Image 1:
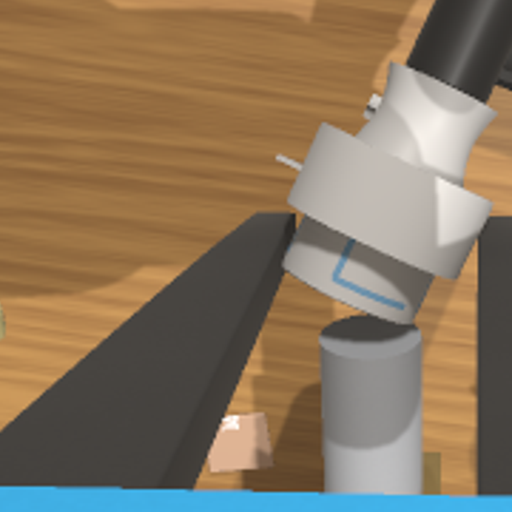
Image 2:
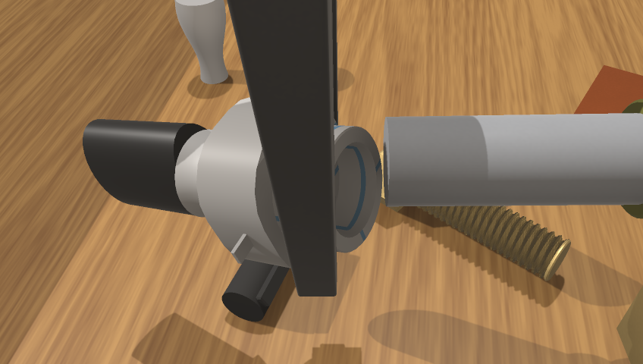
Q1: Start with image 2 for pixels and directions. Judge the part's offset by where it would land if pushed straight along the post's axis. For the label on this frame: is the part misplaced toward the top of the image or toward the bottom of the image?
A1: Bottom

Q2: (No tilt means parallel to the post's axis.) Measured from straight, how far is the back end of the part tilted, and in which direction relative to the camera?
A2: 30°, away from the camera

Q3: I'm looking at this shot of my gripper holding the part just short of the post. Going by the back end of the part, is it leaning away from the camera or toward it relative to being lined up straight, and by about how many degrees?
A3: Away from the camera, 30°

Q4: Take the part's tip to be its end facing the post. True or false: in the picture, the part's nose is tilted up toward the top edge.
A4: False

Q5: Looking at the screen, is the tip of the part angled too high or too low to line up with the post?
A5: Too low
